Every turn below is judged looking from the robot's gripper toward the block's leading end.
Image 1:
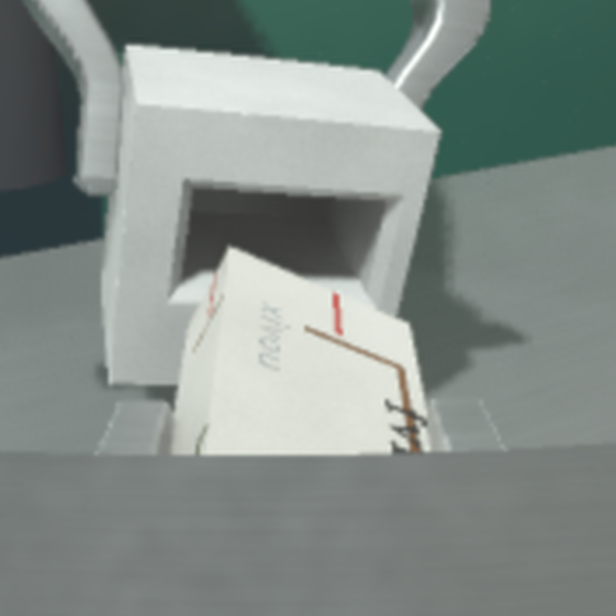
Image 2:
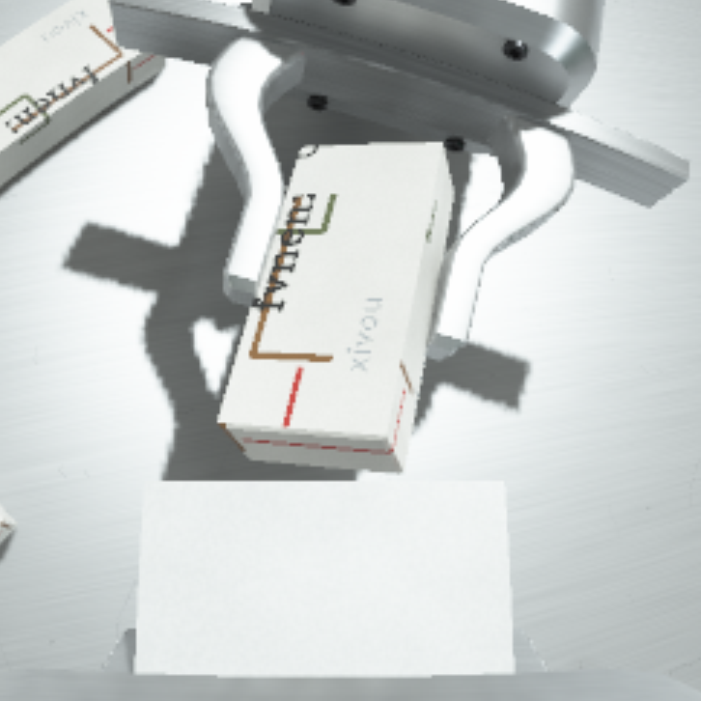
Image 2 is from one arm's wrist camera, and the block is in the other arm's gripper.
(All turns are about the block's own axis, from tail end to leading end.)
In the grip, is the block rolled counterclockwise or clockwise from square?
Clockwise
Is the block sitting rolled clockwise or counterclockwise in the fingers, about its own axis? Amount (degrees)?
27° clockwise
